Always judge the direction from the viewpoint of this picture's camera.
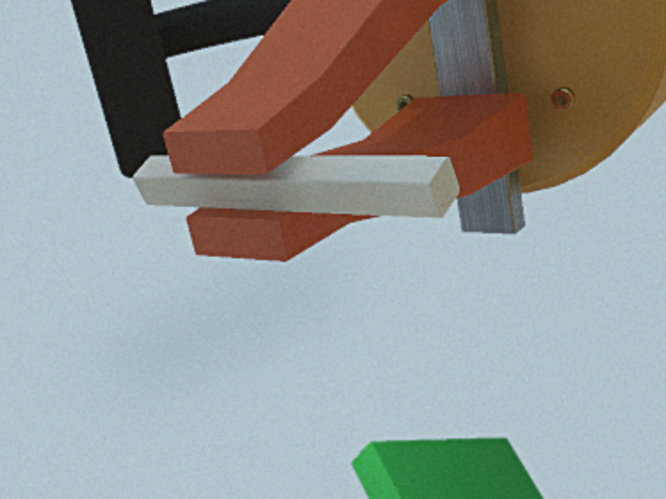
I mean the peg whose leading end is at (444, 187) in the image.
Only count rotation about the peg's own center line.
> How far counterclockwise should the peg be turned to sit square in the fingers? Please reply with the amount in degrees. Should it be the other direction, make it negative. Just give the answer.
-15.7
